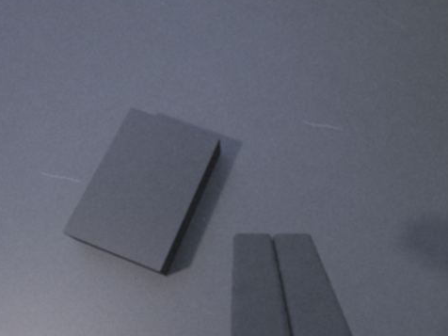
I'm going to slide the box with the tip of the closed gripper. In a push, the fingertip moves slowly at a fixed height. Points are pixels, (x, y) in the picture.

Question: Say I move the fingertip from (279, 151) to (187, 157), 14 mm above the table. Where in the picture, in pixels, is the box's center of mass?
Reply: (148, 189)

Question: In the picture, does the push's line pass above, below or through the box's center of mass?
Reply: Above it

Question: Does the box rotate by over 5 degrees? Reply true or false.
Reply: true
